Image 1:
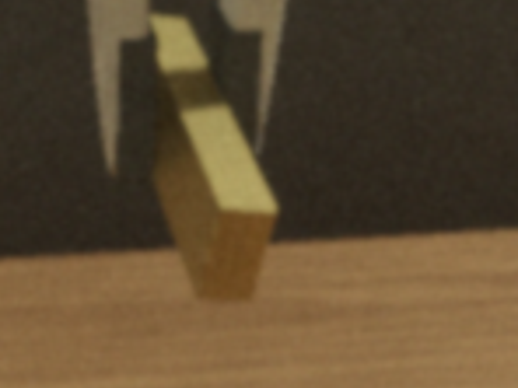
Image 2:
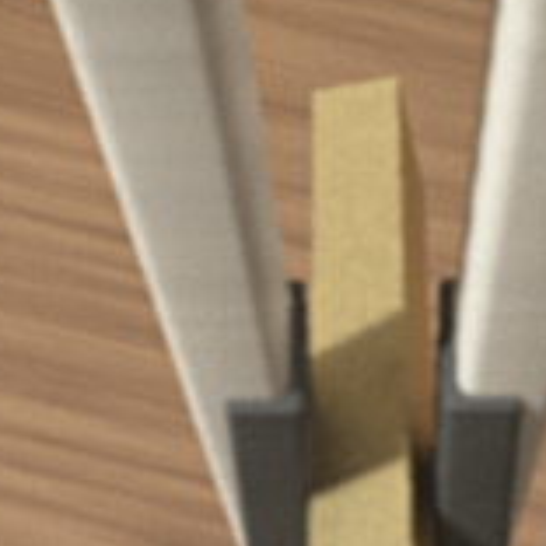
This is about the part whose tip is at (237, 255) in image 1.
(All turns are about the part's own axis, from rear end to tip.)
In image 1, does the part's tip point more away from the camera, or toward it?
toward
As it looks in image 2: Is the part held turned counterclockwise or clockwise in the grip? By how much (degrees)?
12° counterclockwise
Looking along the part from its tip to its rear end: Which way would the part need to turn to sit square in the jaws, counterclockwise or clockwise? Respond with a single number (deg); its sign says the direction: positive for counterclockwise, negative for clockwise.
12
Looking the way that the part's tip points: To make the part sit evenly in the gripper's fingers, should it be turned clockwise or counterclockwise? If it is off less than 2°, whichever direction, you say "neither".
clockwise
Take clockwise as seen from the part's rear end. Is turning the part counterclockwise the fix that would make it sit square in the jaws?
no
